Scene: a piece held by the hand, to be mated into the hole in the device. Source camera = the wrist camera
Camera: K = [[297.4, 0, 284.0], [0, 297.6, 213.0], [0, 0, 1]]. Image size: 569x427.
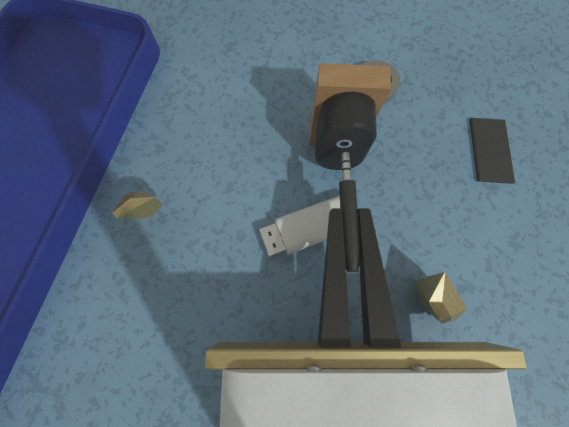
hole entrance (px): (344, 143)
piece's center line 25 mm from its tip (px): (348, 207)
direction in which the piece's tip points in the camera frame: [0.00, -0.96, 0.27]
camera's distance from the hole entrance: 13.7 cm

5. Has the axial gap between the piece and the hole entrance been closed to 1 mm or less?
no
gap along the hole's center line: 4 mm
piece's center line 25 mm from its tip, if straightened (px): (345, 207)
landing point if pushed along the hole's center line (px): (345, 144)

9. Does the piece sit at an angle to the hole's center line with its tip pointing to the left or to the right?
left

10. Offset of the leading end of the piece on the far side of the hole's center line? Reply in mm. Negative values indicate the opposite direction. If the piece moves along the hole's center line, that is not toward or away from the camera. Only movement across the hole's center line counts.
0
